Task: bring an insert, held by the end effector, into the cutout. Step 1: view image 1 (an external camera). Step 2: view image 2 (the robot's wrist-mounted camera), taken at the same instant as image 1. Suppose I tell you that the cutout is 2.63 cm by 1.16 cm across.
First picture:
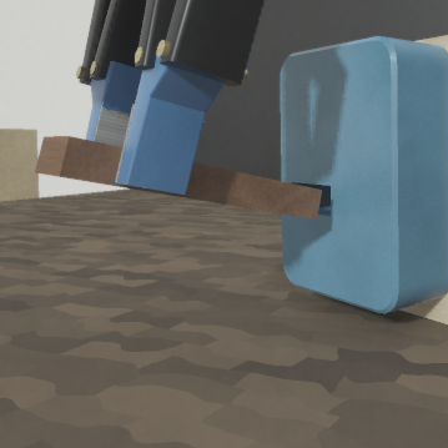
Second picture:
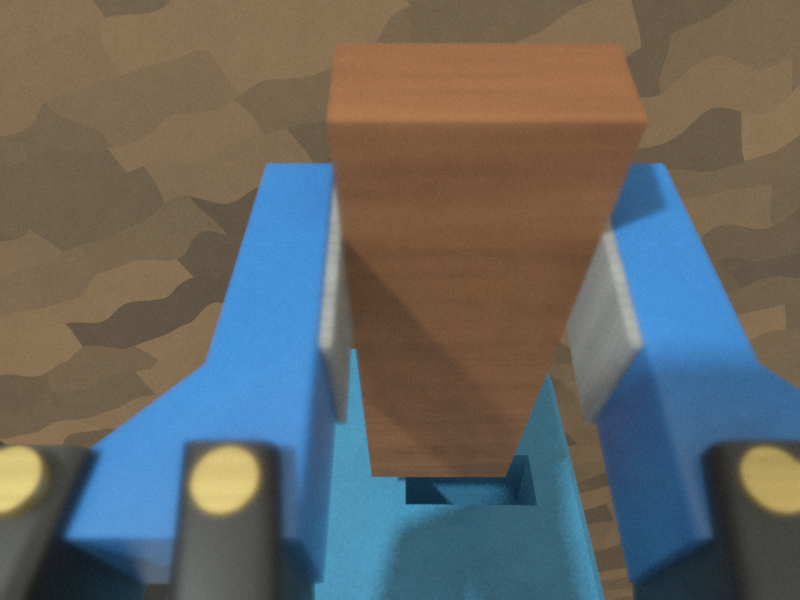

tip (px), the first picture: [299, 202]
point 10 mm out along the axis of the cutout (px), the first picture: [289, 200]
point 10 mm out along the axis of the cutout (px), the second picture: [473, 450]
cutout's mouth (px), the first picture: [310, 198]
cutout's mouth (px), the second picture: [469, 478]
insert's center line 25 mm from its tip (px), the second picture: [444, 392]
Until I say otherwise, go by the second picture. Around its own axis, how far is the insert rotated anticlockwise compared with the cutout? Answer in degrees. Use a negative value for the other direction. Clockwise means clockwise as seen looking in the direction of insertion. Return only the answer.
0.0
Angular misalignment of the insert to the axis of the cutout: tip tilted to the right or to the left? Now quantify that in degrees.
1.3° left
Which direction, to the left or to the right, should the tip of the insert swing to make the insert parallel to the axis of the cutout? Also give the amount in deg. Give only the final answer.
1.3° right
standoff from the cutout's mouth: 10.2 mm
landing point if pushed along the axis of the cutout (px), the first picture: [321, 200]
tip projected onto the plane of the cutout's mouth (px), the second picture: [435, 478]
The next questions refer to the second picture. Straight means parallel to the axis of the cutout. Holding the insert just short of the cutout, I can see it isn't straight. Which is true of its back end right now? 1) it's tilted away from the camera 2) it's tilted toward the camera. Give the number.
2
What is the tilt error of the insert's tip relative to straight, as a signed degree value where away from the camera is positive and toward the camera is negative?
+13.5°
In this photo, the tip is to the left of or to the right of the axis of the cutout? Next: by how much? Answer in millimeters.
7.0 mm left
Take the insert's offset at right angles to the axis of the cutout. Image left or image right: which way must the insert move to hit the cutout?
Image right
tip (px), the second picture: [437, 449]
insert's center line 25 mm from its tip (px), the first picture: [240, 191]
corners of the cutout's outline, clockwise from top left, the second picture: [405, 454], [528, 455], [537, 505], [405, 504]
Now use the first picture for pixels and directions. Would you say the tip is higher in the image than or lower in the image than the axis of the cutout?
lower
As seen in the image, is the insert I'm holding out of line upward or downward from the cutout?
downward
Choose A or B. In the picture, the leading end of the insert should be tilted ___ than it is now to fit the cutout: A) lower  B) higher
B
